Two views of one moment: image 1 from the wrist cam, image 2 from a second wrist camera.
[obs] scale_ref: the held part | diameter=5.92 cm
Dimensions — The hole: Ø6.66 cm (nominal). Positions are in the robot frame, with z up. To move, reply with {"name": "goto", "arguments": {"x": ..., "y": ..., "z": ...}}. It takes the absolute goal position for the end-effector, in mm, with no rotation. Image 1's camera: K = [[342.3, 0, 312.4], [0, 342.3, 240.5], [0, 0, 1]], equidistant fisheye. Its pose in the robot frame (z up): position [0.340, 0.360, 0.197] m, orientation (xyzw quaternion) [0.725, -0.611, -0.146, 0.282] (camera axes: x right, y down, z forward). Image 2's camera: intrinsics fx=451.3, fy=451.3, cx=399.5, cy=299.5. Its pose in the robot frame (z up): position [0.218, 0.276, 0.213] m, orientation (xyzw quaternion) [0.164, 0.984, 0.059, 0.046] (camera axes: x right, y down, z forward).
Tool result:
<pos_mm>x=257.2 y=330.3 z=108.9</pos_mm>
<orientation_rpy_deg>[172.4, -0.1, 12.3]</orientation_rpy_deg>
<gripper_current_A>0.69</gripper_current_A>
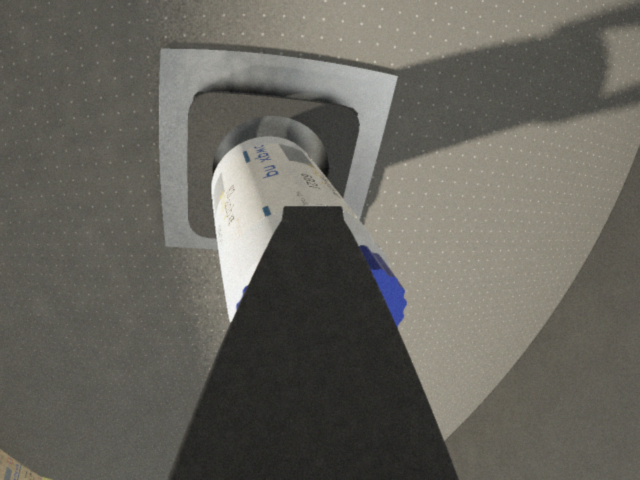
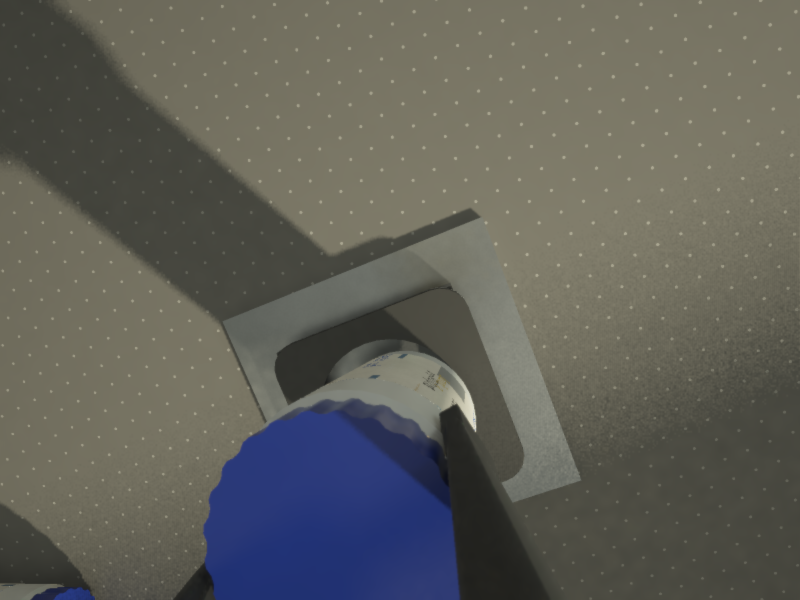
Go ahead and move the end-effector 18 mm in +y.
{"name": "goto", "arguments": {"x": 257.2, "y": 348.3, "z": 108.9}}
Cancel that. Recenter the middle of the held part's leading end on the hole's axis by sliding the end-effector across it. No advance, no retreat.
{"name": "goto", "arguments": {"x": 263.4, "y": 327.4, "z": 108.9}}
